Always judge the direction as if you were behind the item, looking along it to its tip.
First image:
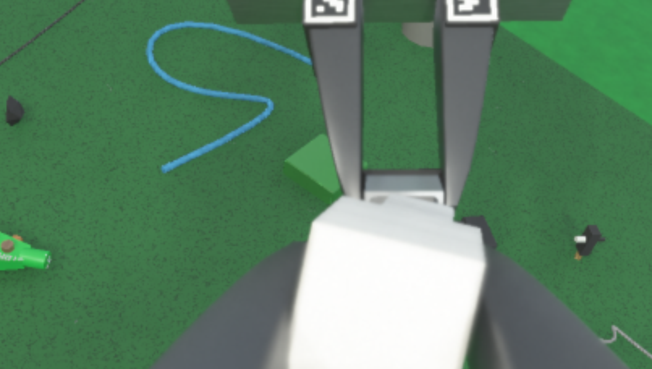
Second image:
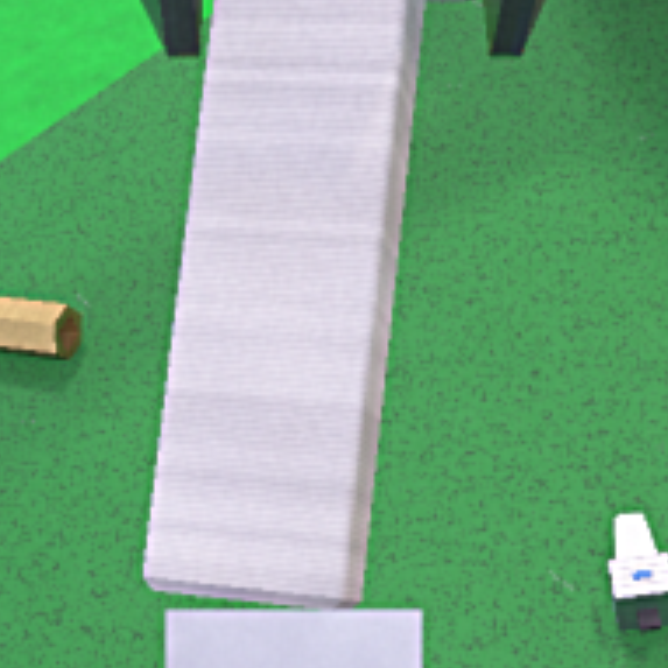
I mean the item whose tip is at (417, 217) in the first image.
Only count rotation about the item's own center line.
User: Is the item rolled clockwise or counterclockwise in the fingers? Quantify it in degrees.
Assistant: 13 deg clockwise
